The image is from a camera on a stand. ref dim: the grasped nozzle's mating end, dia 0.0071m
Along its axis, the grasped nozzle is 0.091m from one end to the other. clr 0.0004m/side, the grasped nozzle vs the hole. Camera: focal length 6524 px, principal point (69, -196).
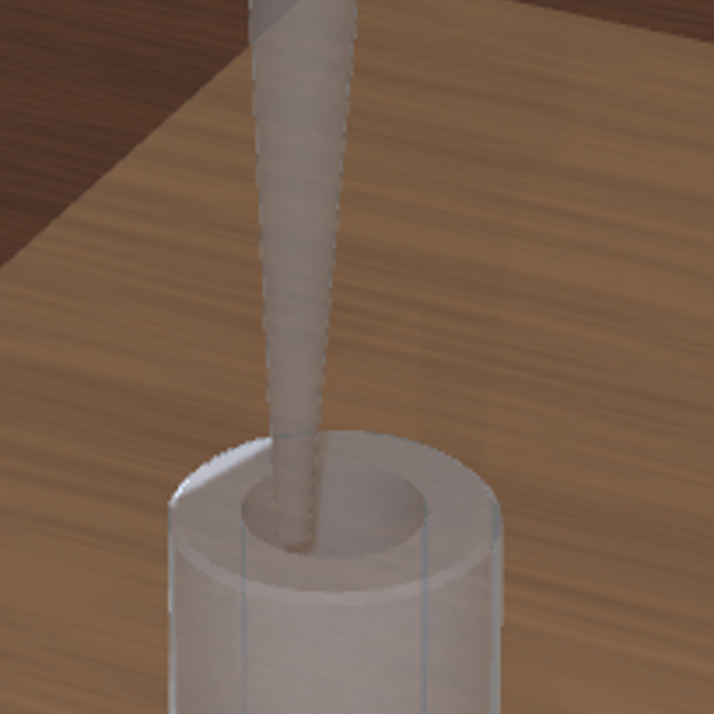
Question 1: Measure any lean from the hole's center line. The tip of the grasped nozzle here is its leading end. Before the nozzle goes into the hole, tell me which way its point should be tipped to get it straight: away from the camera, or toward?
Away
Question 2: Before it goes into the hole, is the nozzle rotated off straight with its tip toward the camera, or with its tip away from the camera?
It's rotated with its tip toward the camera.
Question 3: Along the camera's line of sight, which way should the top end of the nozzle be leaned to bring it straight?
Toward the camera
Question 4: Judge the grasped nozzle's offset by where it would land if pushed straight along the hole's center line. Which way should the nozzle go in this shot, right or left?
It should go right.
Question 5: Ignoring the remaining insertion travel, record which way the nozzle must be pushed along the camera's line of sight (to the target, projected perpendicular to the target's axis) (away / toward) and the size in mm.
Away, 2.5 mm
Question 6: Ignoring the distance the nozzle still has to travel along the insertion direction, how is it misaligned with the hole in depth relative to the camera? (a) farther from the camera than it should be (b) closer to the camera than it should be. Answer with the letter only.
b
